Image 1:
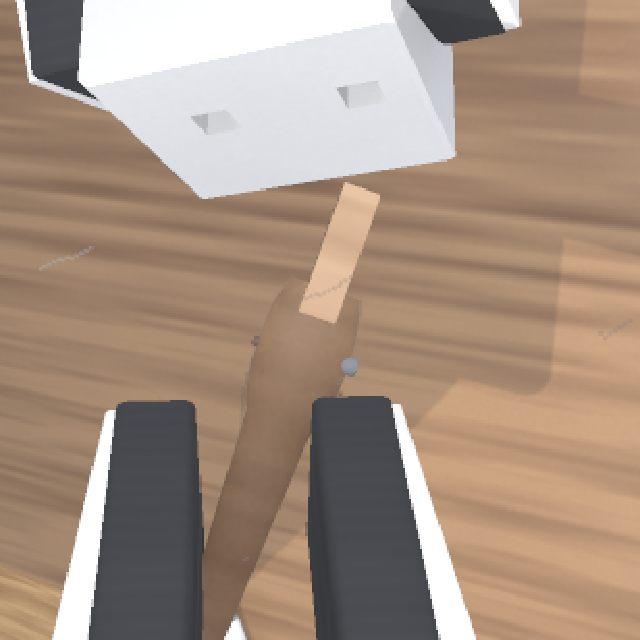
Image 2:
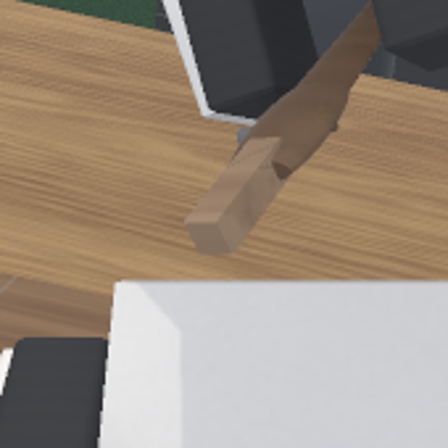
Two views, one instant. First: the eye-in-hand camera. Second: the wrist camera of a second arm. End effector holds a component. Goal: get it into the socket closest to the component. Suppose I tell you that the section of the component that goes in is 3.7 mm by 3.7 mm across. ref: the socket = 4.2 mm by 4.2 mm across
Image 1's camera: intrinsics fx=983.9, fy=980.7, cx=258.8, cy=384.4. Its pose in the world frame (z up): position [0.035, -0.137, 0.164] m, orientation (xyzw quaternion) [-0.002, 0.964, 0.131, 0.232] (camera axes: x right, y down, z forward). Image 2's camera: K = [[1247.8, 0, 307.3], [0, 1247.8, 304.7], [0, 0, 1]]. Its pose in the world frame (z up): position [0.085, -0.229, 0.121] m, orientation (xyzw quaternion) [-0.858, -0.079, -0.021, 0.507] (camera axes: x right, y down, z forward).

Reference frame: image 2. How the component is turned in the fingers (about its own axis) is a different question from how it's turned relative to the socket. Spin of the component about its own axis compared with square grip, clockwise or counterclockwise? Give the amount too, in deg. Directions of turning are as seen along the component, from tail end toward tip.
2° counterclockwise
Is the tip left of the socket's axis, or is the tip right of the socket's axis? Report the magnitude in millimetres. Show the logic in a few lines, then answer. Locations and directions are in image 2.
Tip at [208, 238], socket at [205, 352]
Gap along the axis ≈ 11.1 mm
Pushed straight in, it lands at [202, 346]
Its miss has a component of 3.6 px left
Scale that way ≈ 11.94 px/mm
Offset = 3.6 / 11.94 = 0.3 mm
Answer: 0.3 mm left
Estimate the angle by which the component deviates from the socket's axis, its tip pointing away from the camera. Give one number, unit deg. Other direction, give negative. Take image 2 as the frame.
-9
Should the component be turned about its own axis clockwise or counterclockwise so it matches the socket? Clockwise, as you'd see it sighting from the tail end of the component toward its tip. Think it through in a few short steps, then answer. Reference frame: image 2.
Across its tip, its midline runs from [199, 221] to [216, 255]
Matched to the socket, that would run from [207, 223] to [208, 253]
So it's rolled about 25° clockwise
Answer: Counterclockwise
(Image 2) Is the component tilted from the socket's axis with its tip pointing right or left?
Left
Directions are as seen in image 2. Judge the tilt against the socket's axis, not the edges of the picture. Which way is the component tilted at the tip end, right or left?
Left
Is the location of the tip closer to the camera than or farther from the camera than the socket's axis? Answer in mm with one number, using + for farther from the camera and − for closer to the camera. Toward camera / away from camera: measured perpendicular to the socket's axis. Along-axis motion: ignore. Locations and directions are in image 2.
-1.0
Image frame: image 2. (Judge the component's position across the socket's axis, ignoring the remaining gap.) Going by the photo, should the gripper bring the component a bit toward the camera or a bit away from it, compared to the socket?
A bit away from the camera, 1.0 mm.
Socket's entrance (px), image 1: [361, 94]
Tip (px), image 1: [361, 190]
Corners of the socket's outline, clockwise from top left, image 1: [335, 88], [376, 80], [387, 101], [348, 108]
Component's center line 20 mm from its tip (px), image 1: [292, 381]
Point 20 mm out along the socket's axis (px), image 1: [362, 279]
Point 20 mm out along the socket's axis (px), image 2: [215, 167]
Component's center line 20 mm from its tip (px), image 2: [302, 114]
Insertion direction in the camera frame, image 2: [0.00, 0.84, -0.54]
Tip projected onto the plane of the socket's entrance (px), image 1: [360, 89]
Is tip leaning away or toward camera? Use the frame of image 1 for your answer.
toward
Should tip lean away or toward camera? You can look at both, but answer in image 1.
away
